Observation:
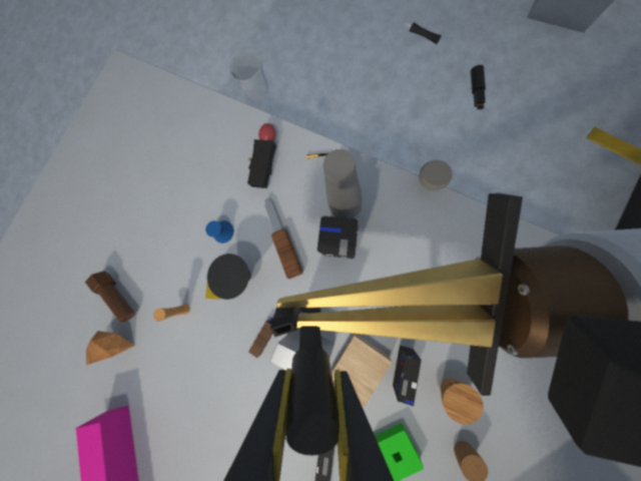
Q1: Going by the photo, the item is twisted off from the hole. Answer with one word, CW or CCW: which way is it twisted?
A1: CW
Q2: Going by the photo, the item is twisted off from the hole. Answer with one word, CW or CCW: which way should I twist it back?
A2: CCW
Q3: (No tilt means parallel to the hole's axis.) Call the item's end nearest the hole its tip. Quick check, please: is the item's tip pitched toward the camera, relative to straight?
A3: No
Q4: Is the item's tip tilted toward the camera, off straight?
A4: No.
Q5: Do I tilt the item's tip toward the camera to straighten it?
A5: Yes.
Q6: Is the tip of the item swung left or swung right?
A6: It's swung left.
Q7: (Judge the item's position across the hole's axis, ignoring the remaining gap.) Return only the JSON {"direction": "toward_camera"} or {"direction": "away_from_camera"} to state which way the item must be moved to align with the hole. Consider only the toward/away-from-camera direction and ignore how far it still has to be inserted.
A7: {"direction": "away_from_camera"}
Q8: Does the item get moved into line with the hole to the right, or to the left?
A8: left
